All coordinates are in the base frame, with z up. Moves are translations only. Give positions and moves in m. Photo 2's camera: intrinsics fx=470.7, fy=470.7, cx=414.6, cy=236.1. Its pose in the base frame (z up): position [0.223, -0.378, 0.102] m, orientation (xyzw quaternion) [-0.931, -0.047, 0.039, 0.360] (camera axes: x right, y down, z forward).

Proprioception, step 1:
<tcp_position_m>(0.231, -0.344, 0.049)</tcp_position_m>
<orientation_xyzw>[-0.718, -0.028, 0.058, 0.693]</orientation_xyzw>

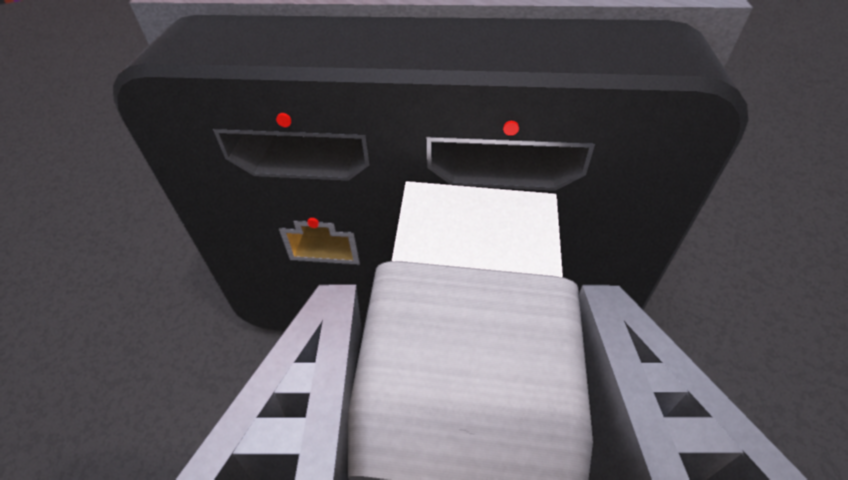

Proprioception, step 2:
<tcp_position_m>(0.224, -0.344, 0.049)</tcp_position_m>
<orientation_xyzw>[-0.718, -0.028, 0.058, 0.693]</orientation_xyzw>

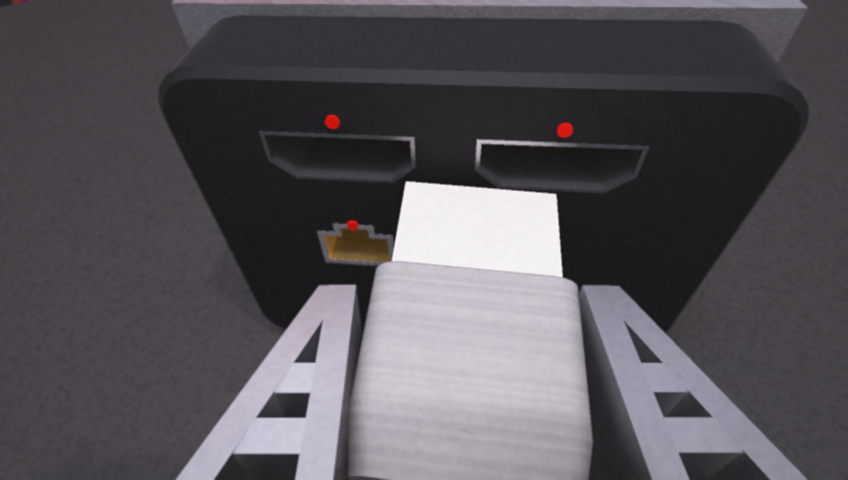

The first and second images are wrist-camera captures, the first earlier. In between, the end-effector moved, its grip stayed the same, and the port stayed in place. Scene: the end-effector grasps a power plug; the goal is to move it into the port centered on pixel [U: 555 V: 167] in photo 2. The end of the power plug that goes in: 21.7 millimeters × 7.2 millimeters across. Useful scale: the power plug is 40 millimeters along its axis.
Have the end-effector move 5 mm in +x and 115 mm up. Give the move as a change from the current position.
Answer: (0.005, 0.000, 0.115)
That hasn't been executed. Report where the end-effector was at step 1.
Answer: (0.231, -0.344, 0.049)
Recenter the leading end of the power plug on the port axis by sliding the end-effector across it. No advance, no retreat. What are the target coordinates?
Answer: (0.235, -0.344, 0.054)
